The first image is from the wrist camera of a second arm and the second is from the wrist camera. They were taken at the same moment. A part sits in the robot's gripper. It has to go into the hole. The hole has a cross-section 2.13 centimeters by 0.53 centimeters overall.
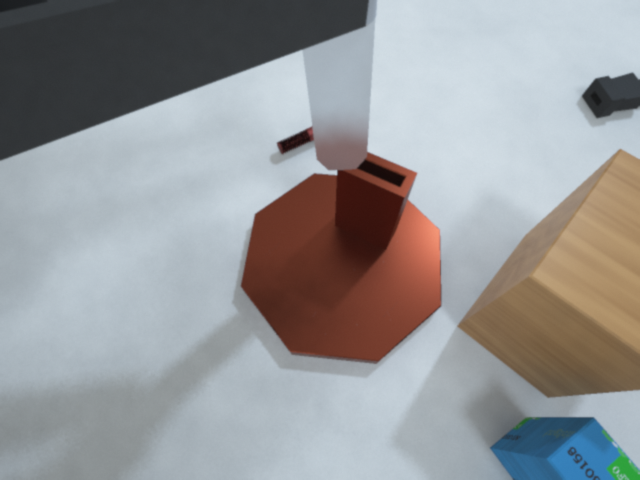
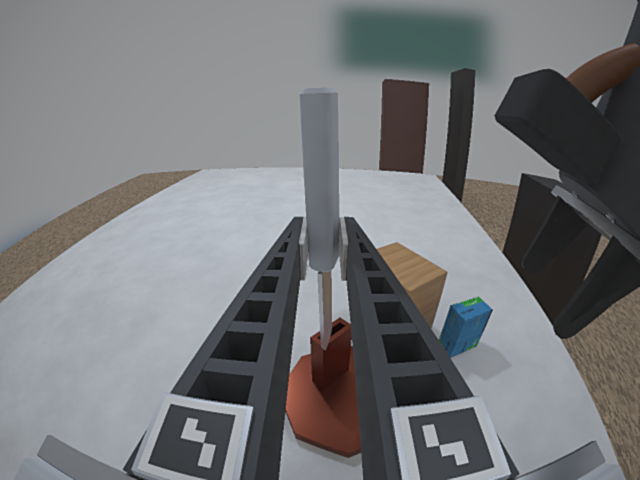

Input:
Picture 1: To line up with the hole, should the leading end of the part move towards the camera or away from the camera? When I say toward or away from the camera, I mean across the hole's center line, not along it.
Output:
Away
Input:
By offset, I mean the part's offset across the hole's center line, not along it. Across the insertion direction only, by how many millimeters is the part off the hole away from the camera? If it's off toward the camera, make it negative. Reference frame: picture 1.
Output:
-2.6 mm
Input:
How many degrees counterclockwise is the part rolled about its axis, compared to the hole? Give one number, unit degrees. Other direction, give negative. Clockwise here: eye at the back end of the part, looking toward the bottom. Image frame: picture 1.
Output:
30
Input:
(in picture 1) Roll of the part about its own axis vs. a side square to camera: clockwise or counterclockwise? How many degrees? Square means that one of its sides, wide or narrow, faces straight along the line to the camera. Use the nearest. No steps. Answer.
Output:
1° counterclockwise
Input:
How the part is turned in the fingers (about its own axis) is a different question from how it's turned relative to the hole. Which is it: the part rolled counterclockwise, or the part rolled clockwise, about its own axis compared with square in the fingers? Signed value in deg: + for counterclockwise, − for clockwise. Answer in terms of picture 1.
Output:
-15
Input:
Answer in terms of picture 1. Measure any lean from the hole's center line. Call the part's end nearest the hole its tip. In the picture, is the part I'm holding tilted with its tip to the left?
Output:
No
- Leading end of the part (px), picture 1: [342, 168]
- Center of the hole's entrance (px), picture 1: [377, 170]
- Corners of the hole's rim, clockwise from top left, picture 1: [355, 154], [405, 176], [399, 186], [349, 164]
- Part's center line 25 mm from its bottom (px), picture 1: [340, 123]
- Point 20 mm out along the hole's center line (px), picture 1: [384, 136]
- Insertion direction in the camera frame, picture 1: [0.02, 0.41, 0.91]
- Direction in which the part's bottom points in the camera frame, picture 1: [0.07, 0.42, 0.91]
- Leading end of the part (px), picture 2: [327, 343]
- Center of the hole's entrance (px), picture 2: [332, 331]
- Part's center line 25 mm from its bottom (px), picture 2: [326, 316]
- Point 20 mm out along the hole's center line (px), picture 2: [332, 308]
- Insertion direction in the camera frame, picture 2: [0.00, 0.88, 0.47]
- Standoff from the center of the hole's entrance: 2.1 mm
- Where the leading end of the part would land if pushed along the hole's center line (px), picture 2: [327, 346]
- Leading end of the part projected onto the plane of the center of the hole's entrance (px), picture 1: [341, 171]
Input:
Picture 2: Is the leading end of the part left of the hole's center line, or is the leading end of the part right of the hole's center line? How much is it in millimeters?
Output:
3.0 mm left
